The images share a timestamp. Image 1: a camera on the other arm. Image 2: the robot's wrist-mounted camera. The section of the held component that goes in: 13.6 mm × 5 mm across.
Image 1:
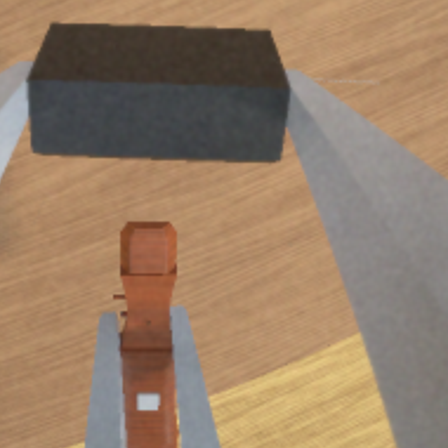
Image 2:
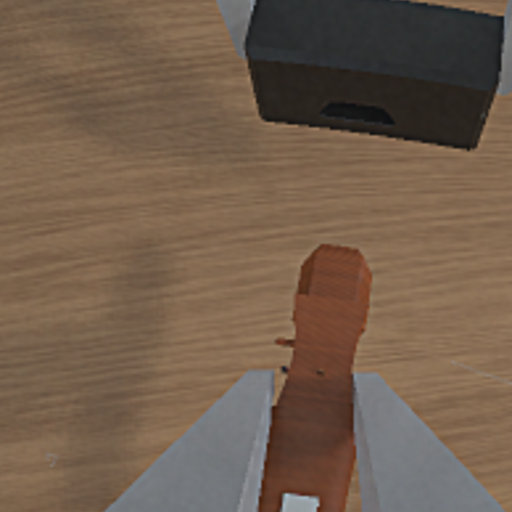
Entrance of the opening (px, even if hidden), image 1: [147, 118]
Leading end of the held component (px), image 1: [148, 224]
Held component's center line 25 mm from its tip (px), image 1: [148, 312]
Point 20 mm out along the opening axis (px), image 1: [145, 195]
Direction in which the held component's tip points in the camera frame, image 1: [0.00, -0.96, -0.28]
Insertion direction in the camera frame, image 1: [0.02, -0.88, -0.48]
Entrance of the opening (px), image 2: [357, 113]
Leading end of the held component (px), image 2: [339, 251]
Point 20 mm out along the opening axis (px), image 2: [342, 201]
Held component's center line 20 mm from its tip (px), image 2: [325, 345]
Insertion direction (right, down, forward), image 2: [0.17, -0.98, 0.08]
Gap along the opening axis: 29.7 mm
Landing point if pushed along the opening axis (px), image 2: [361, 117]
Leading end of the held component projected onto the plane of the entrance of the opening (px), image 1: [152, 115]
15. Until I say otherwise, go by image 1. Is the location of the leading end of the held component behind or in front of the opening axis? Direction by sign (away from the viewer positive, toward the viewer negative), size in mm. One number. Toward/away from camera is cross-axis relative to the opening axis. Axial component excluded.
1.4
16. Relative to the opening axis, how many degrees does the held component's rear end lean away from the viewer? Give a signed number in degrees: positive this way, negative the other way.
-12
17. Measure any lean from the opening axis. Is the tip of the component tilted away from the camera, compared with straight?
Yes
